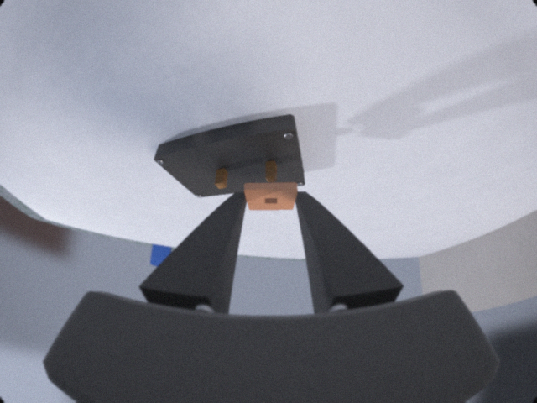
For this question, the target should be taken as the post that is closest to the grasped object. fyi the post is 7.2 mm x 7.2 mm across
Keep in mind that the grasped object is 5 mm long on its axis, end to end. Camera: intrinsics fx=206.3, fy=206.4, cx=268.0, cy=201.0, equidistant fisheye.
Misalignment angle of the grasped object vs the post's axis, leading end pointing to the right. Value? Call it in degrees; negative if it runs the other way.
0
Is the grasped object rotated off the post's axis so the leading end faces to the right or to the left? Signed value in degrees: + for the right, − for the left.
0
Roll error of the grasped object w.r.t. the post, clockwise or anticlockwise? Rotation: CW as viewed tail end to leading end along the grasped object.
Clockwise
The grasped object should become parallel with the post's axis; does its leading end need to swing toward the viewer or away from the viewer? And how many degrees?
0°
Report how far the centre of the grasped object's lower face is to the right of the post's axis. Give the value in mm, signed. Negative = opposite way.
-0.4
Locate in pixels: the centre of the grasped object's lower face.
(270, 194)
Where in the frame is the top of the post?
(271, 180)
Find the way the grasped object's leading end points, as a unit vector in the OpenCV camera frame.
[-0.01, -0.91, 0.42]
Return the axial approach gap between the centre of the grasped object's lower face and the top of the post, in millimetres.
12.0 mm
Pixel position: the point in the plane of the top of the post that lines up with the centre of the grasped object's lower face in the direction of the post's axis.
(270, 180)
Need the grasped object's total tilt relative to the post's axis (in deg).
0°
